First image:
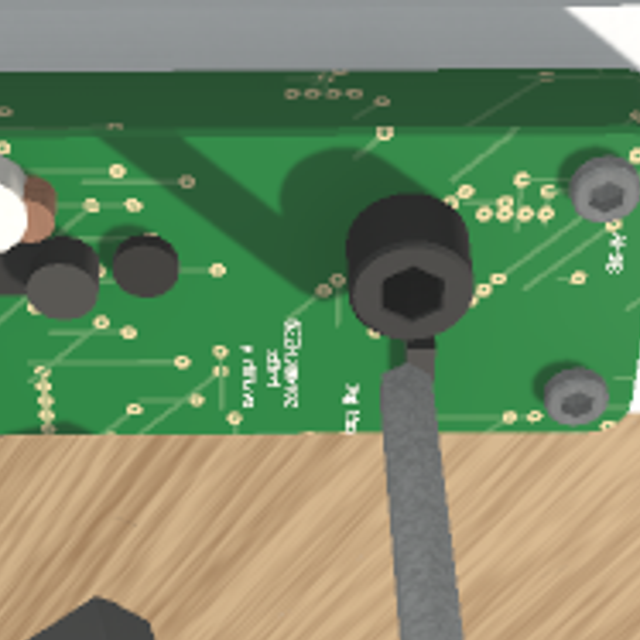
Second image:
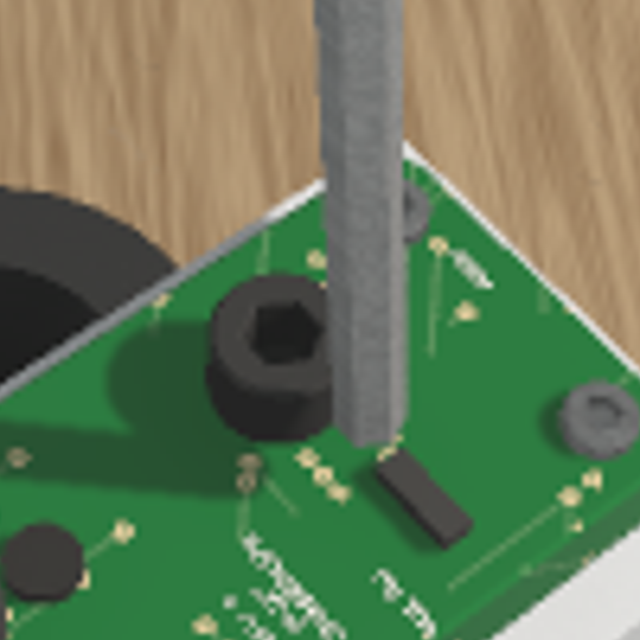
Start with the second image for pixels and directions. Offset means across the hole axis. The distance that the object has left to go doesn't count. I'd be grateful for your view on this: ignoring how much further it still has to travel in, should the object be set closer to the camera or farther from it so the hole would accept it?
farther

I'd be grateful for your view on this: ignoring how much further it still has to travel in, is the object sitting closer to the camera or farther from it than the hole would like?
closer

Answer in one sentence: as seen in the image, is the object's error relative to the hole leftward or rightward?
Its error is rightward.

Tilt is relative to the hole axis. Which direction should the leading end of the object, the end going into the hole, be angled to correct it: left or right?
left

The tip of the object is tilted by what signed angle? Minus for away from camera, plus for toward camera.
+6°

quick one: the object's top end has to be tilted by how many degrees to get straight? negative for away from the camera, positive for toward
+6°
